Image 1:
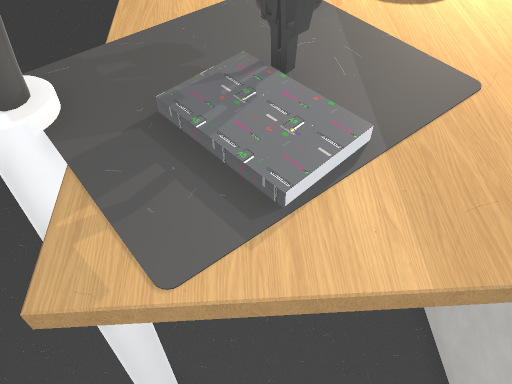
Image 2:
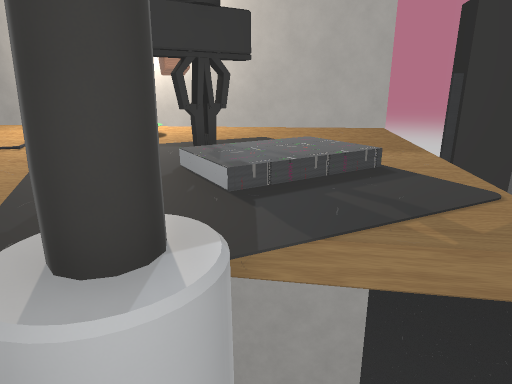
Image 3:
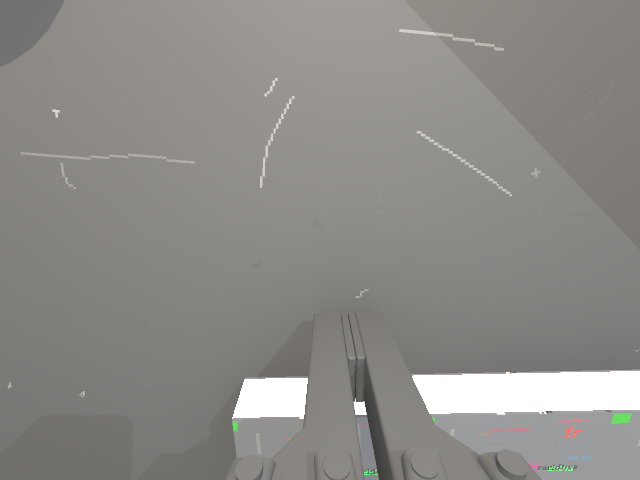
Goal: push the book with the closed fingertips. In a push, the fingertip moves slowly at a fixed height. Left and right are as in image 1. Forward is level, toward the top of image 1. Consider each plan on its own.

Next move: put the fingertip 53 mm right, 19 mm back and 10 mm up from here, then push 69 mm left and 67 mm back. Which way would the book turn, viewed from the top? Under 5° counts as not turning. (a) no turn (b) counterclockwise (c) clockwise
a

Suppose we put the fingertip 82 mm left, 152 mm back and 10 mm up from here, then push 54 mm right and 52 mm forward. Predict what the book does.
It slides along with almost no turn.

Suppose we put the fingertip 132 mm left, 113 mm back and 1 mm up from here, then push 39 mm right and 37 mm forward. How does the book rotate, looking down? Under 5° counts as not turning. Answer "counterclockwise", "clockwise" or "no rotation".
clockwise

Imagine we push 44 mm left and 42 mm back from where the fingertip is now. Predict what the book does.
It slides, and turns counterclockwise by about 15° (seen from above).

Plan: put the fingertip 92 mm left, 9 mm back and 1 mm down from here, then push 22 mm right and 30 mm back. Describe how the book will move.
It slides along with almost no turn.

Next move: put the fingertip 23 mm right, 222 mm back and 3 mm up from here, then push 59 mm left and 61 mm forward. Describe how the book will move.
It slides, and turns clockwise by about 15° (seen from above).

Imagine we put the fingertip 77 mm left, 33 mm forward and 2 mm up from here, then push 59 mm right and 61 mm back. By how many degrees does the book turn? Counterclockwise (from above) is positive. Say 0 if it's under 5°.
-16

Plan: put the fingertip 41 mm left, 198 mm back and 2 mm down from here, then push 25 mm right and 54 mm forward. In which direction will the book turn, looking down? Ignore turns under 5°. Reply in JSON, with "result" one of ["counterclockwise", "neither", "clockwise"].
{"result": "counterclockwise"}

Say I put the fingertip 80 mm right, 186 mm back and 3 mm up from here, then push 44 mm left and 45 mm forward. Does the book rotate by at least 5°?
No

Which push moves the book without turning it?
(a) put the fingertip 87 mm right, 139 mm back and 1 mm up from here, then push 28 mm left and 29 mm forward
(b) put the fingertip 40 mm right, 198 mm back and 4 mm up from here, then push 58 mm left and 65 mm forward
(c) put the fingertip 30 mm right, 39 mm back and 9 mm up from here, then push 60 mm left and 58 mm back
(c)

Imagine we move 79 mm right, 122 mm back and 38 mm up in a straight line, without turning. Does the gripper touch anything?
No

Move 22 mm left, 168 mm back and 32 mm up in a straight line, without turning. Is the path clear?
No.

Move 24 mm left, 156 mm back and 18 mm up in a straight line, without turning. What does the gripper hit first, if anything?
The book

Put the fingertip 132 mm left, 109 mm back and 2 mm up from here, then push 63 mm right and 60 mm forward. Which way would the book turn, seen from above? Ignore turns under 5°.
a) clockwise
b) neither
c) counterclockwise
a
